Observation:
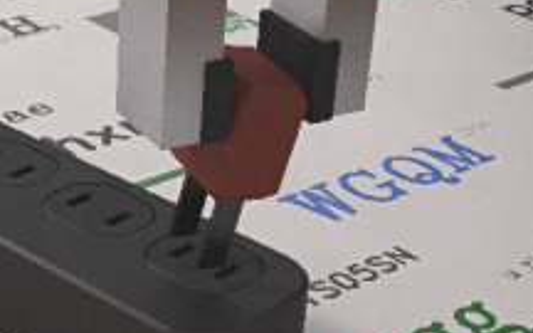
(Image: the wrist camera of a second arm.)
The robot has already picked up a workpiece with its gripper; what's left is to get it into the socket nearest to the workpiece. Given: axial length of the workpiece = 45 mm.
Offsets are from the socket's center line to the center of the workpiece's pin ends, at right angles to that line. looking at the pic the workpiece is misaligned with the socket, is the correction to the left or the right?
to the right
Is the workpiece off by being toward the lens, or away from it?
Toward the lens, 3 mm.
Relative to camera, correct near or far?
Far
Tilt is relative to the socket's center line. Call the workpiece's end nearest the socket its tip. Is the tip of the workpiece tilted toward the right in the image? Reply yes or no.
no
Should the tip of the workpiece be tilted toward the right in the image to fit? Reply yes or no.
yes
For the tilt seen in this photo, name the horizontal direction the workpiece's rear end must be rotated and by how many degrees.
Left, 12°
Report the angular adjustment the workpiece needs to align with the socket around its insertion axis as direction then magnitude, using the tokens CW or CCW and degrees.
CCW 19
